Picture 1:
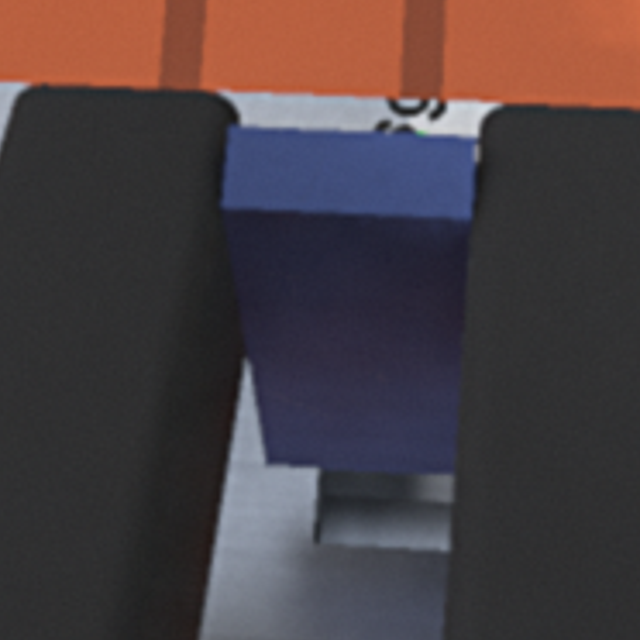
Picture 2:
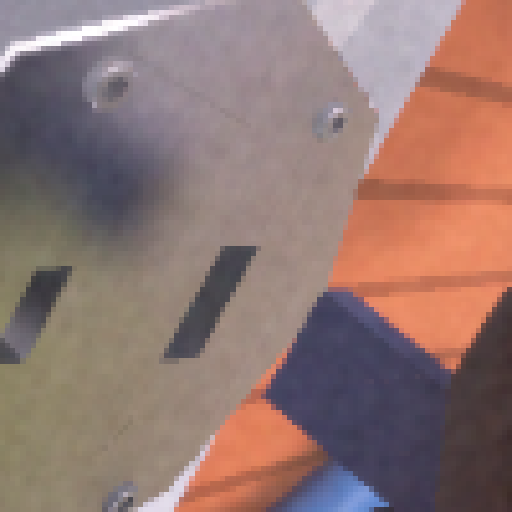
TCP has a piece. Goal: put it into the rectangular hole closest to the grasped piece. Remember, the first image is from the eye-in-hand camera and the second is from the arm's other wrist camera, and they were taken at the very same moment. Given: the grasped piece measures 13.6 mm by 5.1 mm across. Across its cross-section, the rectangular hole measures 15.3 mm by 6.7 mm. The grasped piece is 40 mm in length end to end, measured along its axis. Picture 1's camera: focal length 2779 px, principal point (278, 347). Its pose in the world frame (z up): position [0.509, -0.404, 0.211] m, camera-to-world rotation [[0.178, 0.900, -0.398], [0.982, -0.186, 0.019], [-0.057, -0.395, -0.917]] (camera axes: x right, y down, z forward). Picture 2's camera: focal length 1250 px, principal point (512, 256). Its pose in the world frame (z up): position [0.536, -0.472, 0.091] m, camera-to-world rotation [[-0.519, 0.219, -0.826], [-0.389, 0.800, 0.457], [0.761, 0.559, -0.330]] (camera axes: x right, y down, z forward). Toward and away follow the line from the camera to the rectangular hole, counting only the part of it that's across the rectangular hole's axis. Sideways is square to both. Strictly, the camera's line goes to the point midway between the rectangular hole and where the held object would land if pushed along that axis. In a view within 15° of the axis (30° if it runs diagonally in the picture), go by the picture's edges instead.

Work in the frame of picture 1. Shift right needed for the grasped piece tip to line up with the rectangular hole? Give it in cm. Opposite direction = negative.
0.35

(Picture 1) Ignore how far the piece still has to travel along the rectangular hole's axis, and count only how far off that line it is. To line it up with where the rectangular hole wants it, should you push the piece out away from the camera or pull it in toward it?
Pull in

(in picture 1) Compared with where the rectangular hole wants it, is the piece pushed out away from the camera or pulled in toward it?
Pushed out
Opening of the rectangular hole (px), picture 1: (421, 504)
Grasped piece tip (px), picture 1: (368, 436)
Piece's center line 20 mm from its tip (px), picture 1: (359, 317)
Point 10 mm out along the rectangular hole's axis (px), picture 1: (419, 454)
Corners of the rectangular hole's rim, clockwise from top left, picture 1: (319, 455), (529, 466), (525, 554), (312, 542)
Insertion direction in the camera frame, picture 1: [0.06, 0.39, 0.92]
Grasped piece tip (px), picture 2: (305, 342)
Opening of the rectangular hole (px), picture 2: (209, 303)
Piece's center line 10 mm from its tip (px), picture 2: (373, 398)
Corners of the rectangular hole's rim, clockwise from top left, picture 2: (222, 245), (259, 245), (198, 357), (159, 362)
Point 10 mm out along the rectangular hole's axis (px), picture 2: (273, 356)
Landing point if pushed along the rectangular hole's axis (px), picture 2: (225, 277)
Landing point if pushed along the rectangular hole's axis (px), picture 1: (372, 498)

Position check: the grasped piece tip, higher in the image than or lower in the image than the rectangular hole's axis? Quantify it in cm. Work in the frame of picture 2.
0.33 cm higher

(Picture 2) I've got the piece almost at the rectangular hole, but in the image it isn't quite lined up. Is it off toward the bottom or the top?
top
